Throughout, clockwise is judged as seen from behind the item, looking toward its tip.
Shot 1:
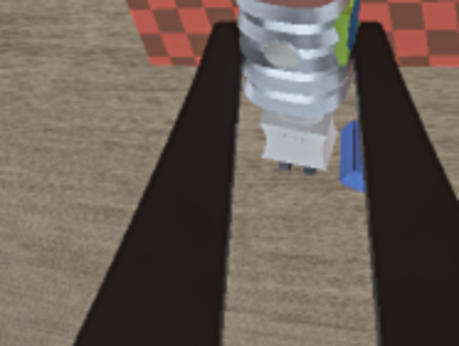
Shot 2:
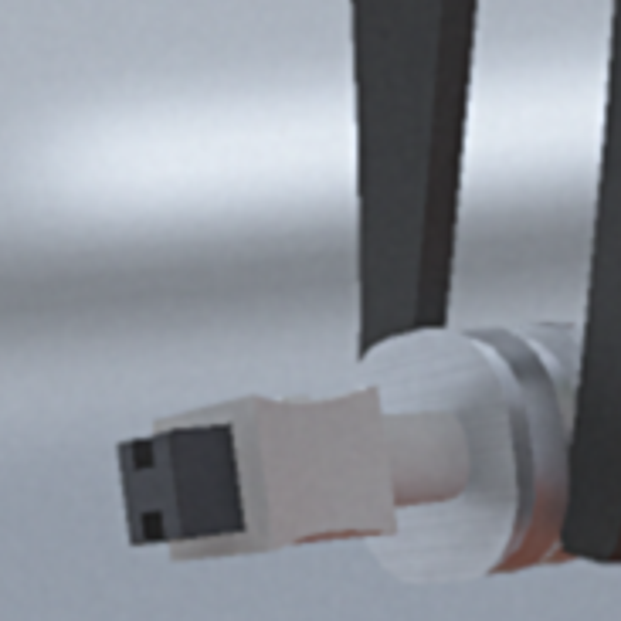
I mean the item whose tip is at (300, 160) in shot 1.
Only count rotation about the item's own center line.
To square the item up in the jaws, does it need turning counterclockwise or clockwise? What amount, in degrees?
counterclockwise, 15°

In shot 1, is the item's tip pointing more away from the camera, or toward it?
away

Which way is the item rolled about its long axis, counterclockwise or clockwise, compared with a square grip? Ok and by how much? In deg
clockwise, 15°
